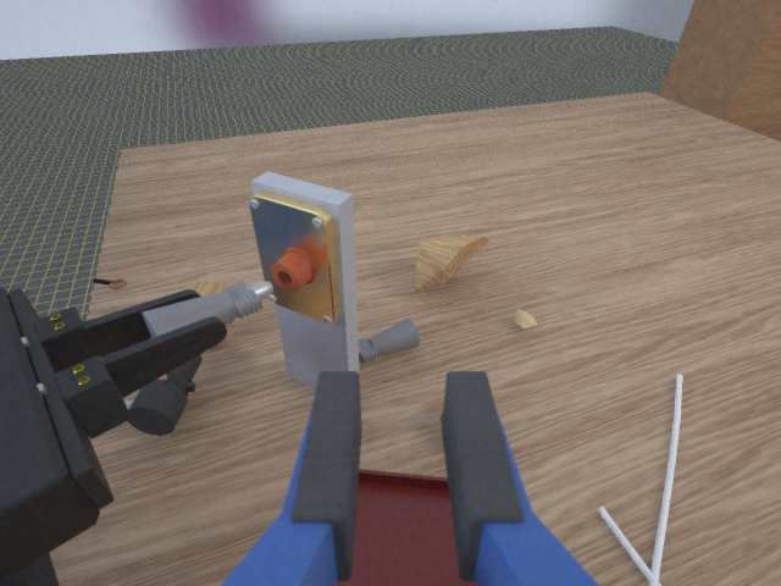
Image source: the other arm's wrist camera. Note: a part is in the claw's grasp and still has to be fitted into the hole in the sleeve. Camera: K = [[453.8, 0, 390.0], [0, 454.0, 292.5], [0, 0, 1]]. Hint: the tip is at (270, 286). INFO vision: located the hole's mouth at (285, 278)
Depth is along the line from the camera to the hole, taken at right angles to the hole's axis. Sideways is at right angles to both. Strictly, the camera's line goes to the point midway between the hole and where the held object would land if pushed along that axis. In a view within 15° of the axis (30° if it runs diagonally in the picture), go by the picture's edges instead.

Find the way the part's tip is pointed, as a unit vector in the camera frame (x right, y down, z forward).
[0.75, -0.40, 0.52]

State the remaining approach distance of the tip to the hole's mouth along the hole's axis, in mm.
11 mm

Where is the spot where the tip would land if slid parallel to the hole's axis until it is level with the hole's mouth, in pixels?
(283, 275)

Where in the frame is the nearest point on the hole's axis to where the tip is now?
(272, 289)

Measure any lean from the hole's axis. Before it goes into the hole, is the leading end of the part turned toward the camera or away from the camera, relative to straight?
toward

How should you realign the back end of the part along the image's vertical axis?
Tilt it down

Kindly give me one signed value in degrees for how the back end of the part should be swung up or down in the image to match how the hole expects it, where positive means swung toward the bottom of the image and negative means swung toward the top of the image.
+16°

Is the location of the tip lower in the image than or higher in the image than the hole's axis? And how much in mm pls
Higher, 2 mm

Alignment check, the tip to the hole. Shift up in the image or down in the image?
Down
